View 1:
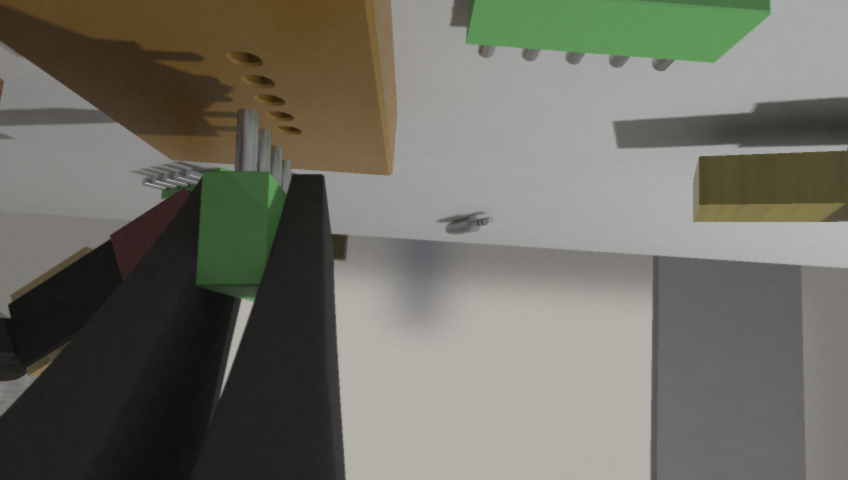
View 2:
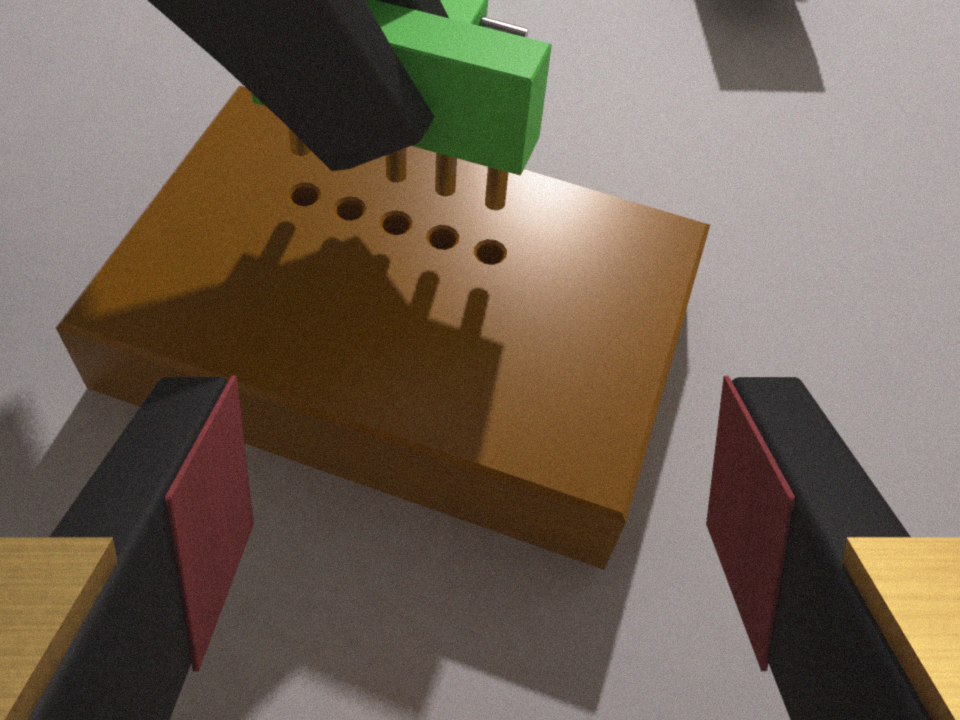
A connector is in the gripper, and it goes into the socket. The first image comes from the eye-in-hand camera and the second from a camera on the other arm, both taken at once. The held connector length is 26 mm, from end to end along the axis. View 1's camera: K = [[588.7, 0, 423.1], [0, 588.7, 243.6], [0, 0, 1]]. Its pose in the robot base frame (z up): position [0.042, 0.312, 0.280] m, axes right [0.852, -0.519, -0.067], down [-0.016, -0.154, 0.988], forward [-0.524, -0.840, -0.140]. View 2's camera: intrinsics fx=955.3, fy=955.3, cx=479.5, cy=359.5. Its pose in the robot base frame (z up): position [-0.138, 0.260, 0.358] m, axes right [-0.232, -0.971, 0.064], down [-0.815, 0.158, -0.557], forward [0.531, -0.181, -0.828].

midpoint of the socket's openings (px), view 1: (269, 100)
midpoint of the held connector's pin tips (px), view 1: (273, 148)
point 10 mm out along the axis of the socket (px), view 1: (264, 155)
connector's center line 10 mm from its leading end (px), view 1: (271, 204)
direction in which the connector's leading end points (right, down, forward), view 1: [0.00, -0.99, 0.17]
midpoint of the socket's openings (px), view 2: (396, 222)
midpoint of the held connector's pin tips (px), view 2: (396, 175)
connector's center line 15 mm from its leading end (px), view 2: (395, 94)
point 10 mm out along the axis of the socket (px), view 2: (395, 178)
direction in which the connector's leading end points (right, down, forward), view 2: [-0.06, 0.62, 0.78]
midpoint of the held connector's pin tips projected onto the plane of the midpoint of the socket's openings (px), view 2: (396, 215)
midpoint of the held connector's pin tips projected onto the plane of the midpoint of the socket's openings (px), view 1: (278, 99)
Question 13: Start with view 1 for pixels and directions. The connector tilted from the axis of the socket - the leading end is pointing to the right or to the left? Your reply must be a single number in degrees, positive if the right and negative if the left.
-3
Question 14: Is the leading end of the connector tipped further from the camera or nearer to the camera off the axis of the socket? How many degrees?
further, 3°
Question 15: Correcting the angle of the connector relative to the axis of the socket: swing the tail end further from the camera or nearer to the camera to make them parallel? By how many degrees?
further, 3°
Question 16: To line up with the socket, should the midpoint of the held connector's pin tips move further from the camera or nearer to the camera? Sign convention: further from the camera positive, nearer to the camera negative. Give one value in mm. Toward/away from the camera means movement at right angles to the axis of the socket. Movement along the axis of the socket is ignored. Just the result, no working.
0.9
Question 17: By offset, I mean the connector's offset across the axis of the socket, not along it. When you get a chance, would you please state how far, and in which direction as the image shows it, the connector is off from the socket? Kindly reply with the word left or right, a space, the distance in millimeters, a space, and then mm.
right 1.4 mm
